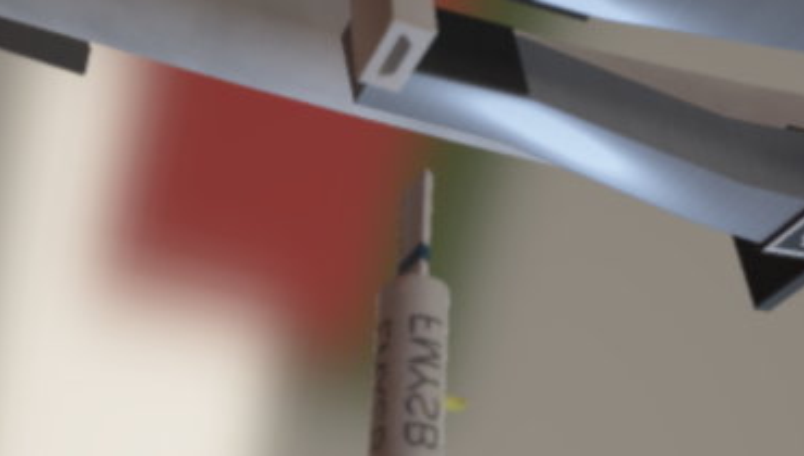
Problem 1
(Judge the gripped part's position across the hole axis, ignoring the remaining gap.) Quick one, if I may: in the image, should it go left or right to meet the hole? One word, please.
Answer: left

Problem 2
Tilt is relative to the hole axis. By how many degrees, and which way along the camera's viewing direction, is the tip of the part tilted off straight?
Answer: 3° toward the camera

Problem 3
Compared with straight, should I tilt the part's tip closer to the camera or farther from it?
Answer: Farther from the camera.

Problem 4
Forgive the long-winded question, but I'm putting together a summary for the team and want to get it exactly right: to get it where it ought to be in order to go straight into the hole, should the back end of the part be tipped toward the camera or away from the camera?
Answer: Toward

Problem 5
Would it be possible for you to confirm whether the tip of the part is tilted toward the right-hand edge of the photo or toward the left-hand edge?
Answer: It is tilted toward the right-hand edge.

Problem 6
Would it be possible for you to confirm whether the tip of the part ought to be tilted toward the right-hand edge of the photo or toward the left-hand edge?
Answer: It ought to be tilted toward the left-hand edge.

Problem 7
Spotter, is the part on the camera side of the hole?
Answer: No

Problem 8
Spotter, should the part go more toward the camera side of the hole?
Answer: Yes
